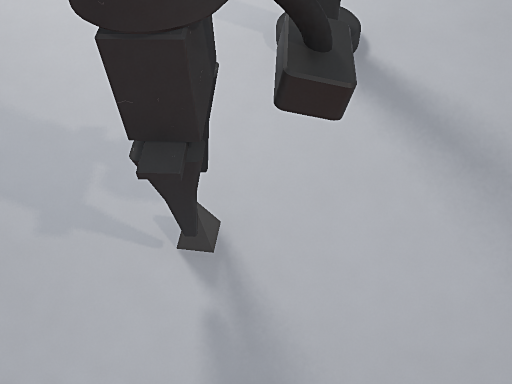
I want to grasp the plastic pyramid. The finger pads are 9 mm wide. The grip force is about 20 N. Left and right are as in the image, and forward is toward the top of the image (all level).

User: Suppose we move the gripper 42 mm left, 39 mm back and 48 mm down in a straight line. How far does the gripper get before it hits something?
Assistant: About 56 mm
